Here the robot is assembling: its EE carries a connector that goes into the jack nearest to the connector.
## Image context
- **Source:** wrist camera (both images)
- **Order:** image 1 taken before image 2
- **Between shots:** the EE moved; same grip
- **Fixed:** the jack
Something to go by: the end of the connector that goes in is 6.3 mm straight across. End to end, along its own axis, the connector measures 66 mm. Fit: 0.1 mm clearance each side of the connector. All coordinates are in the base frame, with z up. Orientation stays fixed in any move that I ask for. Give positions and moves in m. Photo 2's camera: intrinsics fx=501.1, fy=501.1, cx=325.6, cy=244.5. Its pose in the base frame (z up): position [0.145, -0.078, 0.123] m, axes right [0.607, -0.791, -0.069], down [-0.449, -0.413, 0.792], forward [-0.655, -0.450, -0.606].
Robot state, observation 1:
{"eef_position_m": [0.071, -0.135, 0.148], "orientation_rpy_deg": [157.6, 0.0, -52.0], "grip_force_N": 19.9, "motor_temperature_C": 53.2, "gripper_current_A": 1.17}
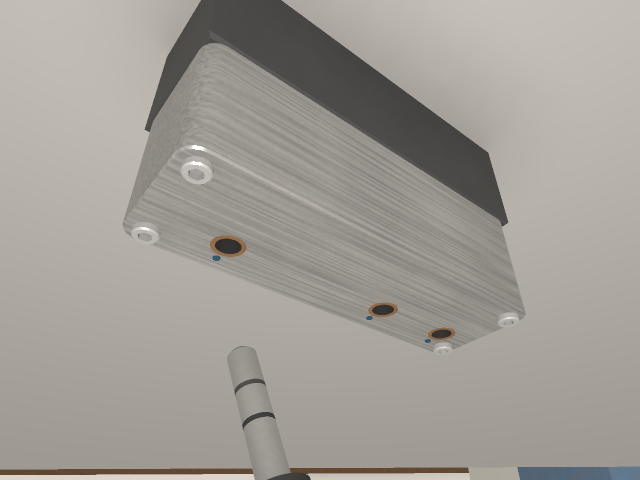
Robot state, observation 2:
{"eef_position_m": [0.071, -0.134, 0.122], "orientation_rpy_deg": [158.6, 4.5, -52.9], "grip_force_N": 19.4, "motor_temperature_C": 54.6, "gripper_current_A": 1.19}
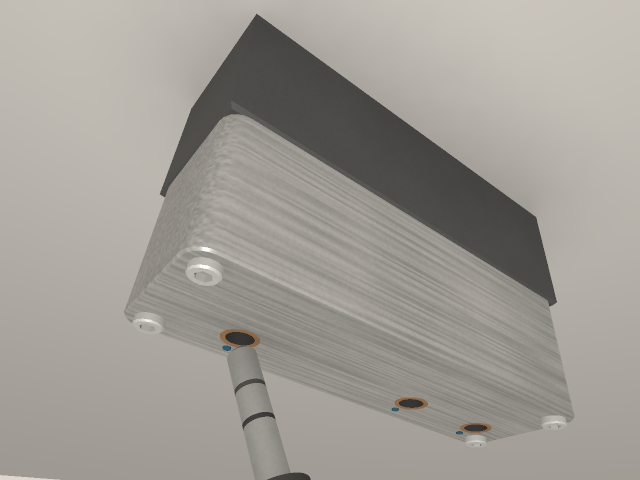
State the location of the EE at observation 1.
[0.071, -0.135, 0.148]
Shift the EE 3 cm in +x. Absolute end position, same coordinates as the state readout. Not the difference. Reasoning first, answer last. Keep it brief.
Now at [0.071, -0.134, 0.122]
Move by [0.030, 0.000, 0.000]
x: 0.071 + 0.030 = 0.101
y: -0.134 + 0.000 = -0.134
z: 0.122 + 0.000 = 0.122
So: [0.101, -0.134, 0.122]
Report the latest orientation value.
[158.6, 4.5, -52.9]
